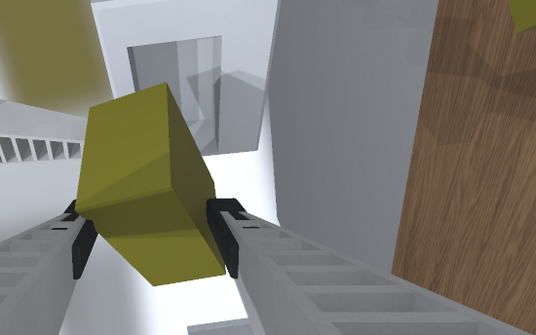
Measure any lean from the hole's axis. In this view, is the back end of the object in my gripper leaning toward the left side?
Yes
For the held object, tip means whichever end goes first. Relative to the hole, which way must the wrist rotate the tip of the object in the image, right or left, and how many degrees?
Left, 2 degrees
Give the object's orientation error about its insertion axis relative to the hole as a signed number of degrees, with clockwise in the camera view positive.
-16°
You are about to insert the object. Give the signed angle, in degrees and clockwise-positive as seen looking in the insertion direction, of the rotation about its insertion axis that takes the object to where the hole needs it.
+16°
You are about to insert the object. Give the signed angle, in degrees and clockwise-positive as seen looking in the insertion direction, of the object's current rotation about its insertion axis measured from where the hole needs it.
-16°
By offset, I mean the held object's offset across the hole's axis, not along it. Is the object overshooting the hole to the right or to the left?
left
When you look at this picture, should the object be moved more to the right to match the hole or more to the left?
right
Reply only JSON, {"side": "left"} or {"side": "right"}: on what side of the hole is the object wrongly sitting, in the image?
{"side": "left"}
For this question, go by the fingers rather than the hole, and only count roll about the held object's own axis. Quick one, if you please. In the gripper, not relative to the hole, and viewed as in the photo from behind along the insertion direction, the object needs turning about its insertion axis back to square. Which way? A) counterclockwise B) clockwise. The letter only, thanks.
B
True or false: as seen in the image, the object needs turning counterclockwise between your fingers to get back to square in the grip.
False
